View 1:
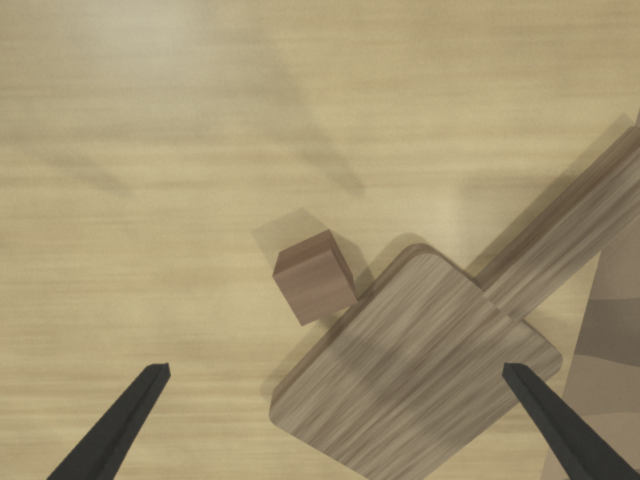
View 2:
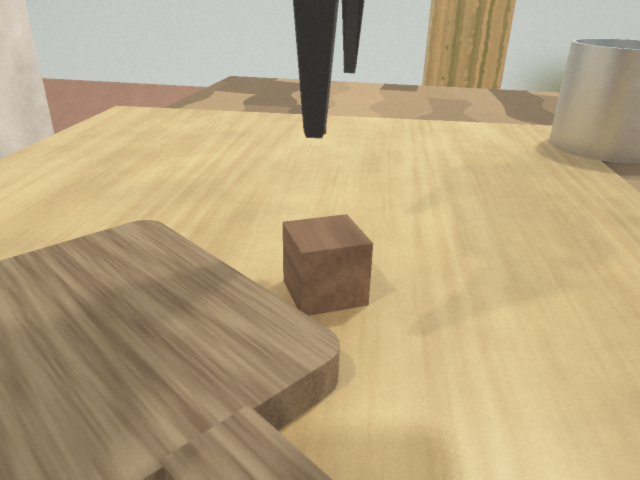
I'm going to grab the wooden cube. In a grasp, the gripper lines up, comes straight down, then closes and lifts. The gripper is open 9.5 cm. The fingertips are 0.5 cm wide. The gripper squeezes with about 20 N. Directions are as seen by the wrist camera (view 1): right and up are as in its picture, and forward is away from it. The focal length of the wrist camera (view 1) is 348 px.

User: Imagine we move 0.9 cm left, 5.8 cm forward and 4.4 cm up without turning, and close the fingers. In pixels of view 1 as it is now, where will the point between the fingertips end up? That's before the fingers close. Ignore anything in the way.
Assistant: (309, 224)

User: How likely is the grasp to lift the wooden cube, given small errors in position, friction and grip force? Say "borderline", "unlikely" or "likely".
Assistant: unlikely

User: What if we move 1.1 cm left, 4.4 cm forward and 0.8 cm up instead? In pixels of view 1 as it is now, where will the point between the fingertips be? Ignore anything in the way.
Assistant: (303, 309)

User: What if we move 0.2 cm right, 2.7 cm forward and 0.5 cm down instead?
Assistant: (337, 353)

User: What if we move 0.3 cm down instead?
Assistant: (336, 378)

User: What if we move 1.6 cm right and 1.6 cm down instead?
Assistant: (393, 425)
